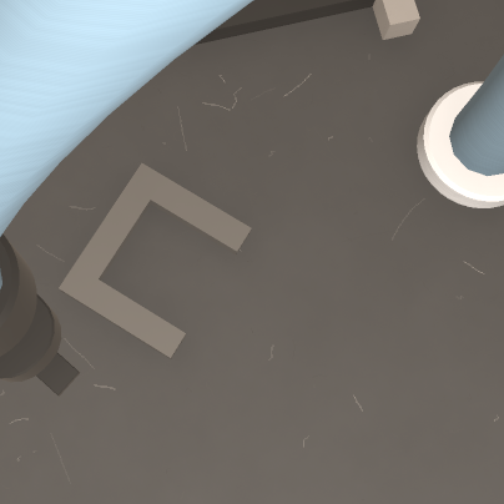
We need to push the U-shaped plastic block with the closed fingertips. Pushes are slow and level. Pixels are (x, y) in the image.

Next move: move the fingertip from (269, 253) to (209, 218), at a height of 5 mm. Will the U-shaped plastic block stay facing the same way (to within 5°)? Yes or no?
No

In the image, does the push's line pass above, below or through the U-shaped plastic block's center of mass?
Above it

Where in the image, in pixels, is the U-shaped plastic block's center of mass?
(144, 252)

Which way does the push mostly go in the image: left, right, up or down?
left
